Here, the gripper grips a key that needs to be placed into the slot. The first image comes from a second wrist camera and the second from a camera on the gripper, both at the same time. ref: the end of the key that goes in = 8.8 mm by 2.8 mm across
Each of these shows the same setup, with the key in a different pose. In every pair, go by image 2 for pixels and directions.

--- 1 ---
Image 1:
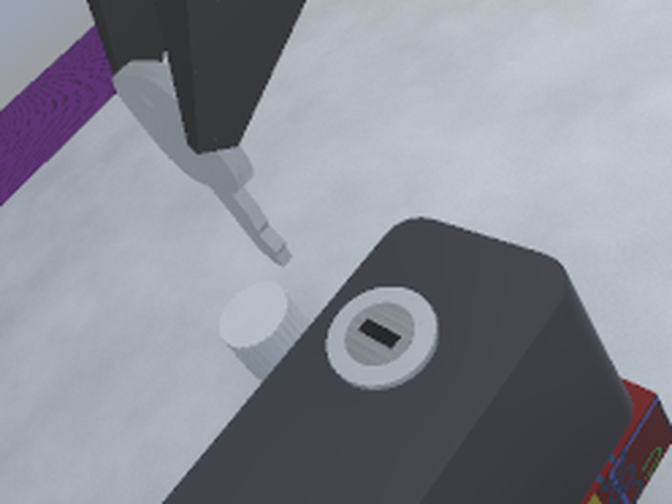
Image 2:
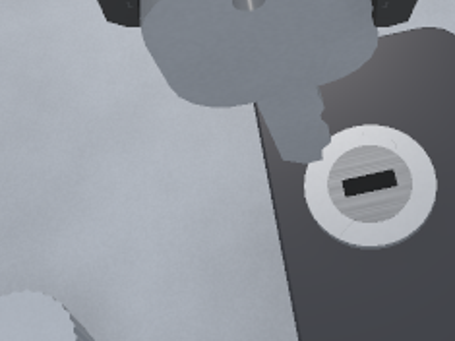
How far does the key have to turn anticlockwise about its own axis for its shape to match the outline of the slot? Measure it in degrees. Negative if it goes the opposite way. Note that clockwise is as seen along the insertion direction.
0
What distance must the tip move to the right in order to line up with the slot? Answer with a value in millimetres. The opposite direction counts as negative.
8.3
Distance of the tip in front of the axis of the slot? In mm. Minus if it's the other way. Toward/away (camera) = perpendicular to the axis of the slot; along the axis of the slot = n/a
4.4
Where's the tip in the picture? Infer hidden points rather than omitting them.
[312, 153]
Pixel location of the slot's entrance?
[369, 183]

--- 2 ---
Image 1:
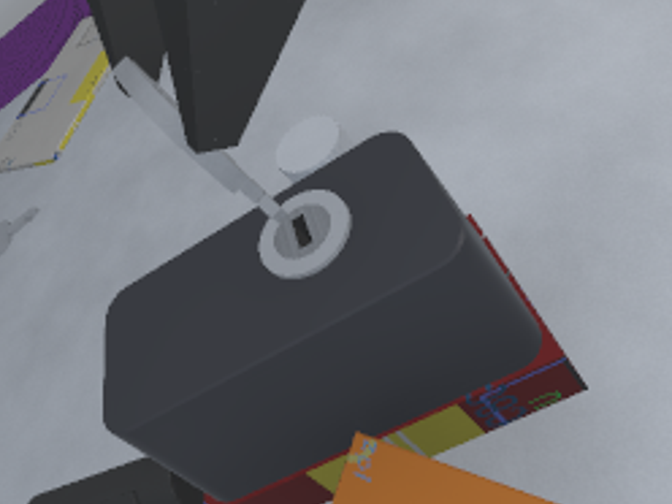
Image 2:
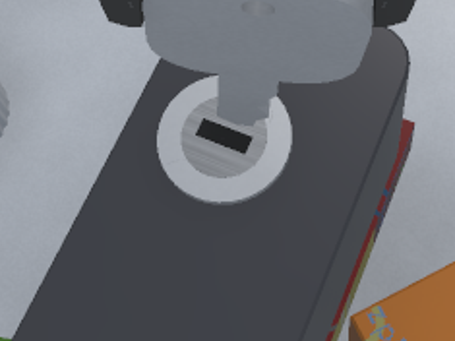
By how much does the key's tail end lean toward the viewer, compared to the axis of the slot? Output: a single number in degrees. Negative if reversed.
5
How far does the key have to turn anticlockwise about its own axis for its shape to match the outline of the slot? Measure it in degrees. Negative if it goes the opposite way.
-18
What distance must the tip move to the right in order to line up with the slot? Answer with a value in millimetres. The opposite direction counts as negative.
-4.2
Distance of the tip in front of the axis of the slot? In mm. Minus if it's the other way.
2.7
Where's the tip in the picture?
[245, 117]
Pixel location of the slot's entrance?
[224, 136]

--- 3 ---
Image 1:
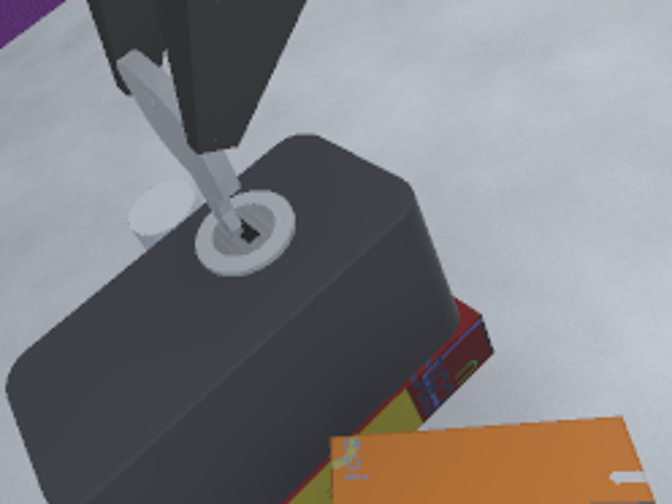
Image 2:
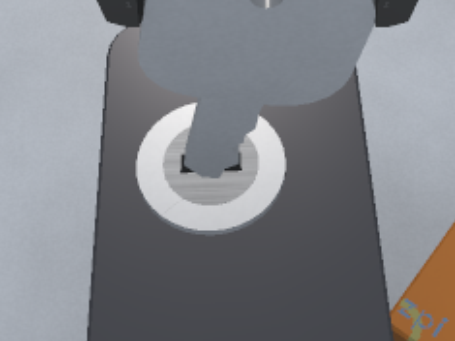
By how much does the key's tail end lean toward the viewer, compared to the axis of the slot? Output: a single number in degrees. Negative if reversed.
2
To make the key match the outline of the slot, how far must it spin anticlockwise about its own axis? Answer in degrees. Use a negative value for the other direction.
3
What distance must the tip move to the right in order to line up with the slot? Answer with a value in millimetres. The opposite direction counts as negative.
0.1
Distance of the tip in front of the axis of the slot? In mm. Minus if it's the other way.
1.8
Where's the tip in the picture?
[210, 169]
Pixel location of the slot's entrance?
[210, 162]

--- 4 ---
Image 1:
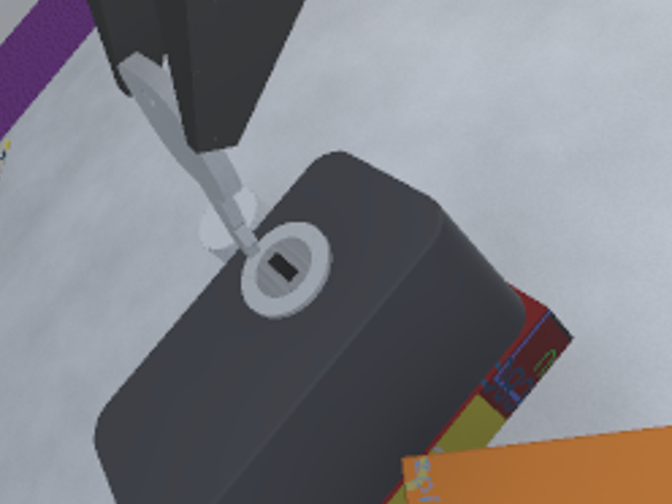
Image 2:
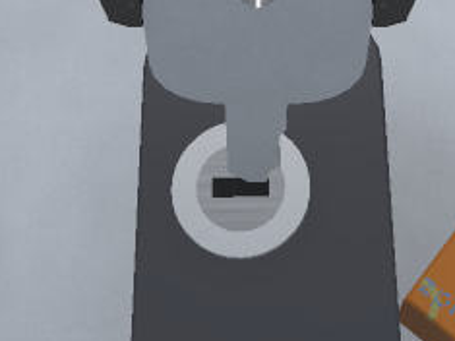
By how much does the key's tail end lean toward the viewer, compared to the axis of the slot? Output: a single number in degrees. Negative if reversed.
-13
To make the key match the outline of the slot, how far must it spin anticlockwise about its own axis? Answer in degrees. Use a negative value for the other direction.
0
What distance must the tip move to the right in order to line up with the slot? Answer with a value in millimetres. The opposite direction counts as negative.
-3.1
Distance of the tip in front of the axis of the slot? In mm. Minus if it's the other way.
2.5
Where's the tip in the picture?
[257, 174]
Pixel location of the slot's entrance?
[240, 186]
